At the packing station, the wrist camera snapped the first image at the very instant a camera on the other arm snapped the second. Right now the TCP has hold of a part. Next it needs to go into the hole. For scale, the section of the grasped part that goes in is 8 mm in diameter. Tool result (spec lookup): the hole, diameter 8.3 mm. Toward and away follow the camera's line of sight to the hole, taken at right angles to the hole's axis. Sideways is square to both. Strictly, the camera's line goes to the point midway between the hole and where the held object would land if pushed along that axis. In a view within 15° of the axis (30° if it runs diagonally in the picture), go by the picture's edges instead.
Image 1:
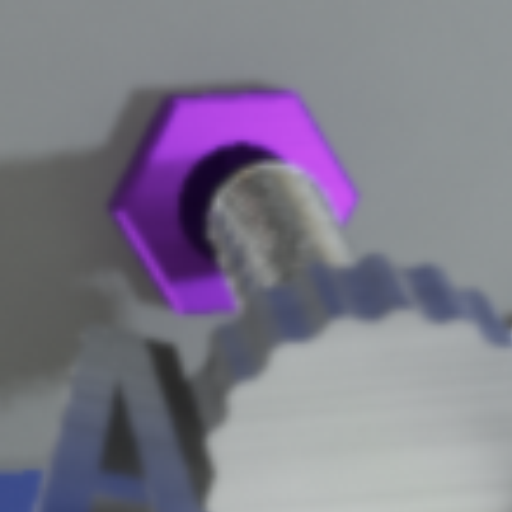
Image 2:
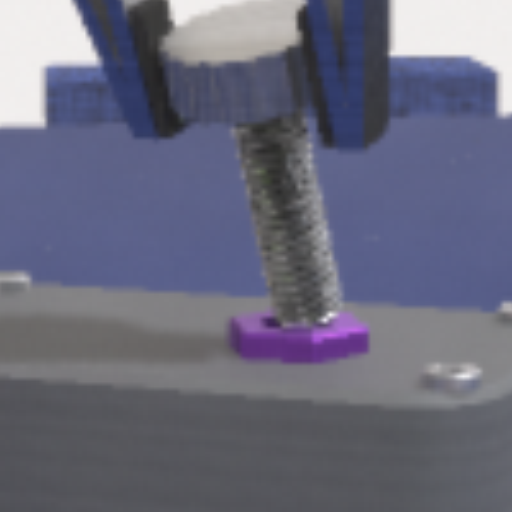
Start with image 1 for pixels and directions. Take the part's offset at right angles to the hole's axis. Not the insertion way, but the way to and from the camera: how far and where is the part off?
2 mm too far from the camera

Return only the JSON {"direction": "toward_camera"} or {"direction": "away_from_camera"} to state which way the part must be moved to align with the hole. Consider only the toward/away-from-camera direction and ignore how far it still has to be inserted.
{"direction": "toward_camera"}

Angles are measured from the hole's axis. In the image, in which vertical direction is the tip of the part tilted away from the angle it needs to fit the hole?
Up

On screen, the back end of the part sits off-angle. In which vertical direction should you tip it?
Up

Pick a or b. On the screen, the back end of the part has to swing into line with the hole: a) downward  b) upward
b
